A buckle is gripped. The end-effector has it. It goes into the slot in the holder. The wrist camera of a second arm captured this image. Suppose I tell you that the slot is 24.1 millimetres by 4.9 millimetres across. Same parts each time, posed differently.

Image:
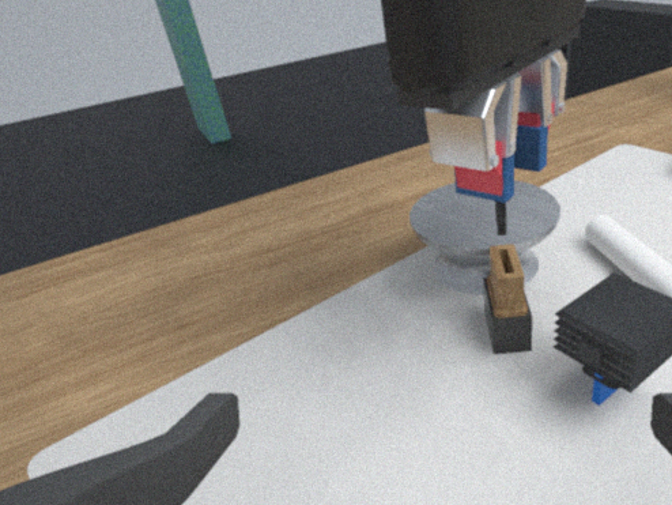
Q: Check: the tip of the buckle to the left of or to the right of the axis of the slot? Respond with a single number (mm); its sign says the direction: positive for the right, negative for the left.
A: -2.7

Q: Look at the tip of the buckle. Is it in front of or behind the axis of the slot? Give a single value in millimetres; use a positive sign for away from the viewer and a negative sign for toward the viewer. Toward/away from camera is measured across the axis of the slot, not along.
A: -1.3
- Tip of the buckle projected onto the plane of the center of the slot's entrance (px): (501, 262)

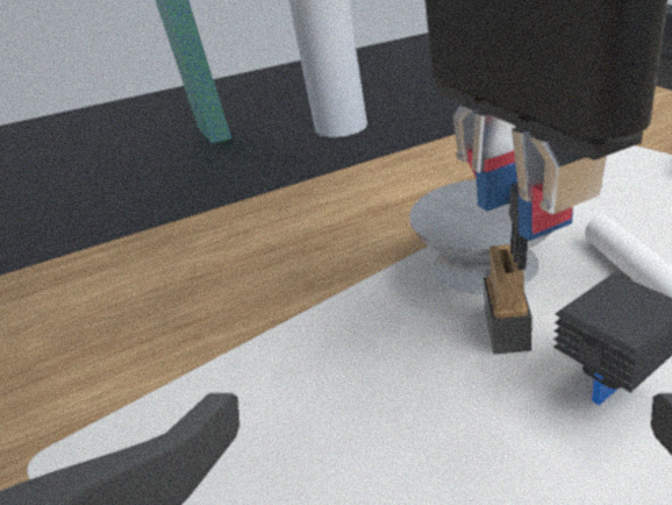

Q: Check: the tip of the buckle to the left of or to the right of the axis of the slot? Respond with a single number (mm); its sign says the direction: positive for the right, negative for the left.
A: 5.8

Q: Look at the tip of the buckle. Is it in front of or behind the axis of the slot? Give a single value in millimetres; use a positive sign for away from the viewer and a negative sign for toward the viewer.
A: -2.9
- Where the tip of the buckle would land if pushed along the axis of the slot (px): (517, 263)

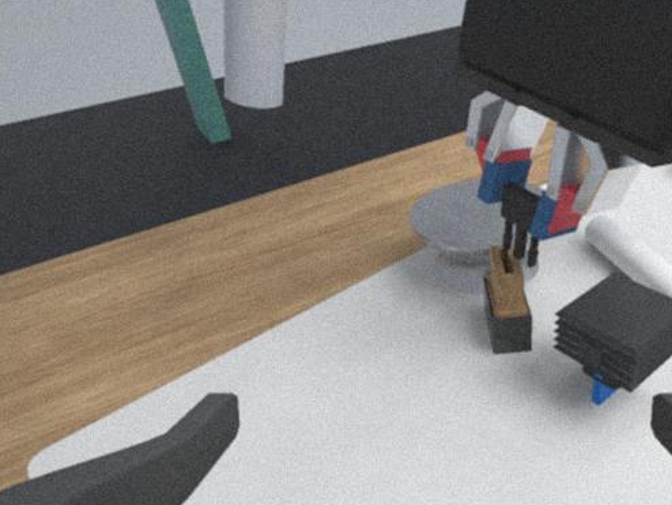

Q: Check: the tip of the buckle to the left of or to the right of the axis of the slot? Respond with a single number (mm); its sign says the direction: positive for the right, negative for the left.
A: 6.4
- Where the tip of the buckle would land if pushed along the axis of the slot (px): (518, 260)
